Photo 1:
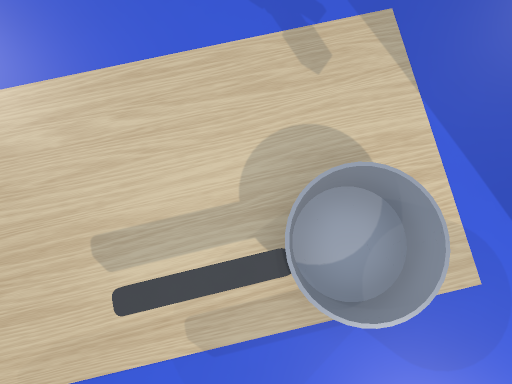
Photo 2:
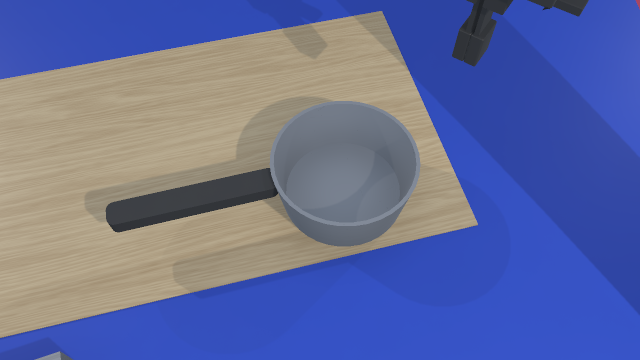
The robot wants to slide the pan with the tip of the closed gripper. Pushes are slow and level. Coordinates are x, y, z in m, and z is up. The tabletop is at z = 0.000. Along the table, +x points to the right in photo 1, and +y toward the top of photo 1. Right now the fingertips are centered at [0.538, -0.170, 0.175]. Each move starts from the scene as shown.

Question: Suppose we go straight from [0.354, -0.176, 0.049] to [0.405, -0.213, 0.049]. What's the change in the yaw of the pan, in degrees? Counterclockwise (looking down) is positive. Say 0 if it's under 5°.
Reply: 30

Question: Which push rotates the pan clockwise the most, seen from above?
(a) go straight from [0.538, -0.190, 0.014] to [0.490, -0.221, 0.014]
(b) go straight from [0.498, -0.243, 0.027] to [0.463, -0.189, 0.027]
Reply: (a)

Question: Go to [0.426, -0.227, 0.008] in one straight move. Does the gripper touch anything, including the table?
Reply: Yes.
